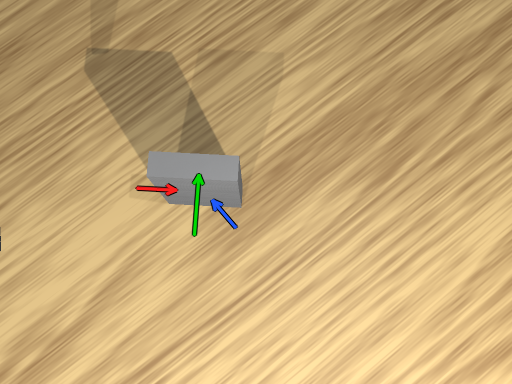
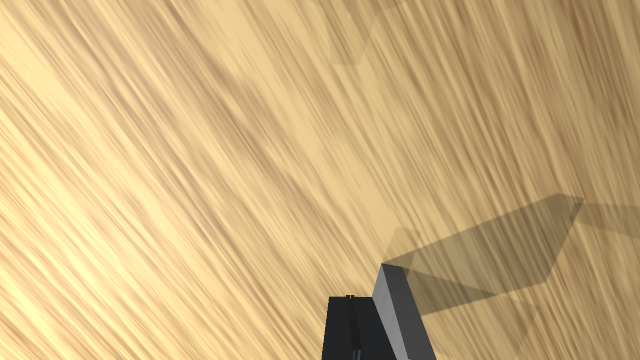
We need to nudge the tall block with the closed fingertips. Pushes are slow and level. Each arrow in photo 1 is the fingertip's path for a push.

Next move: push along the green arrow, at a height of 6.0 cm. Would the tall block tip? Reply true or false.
true

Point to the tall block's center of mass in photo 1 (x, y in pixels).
[200, 182]
